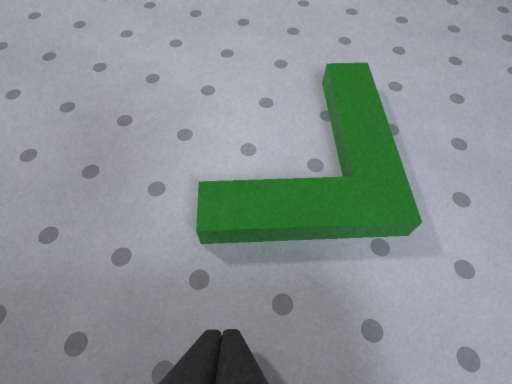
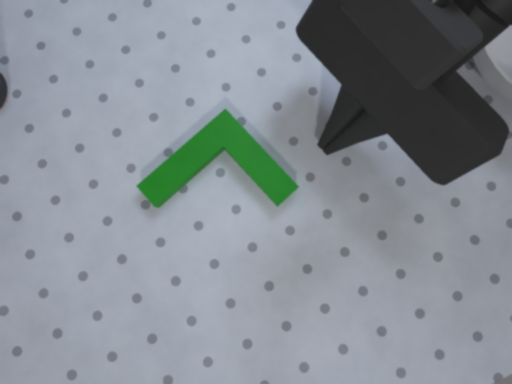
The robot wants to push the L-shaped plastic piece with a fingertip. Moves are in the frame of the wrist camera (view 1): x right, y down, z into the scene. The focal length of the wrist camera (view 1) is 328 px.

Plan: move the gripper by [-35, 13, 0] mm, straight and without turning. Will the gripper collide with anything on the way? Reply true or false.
true
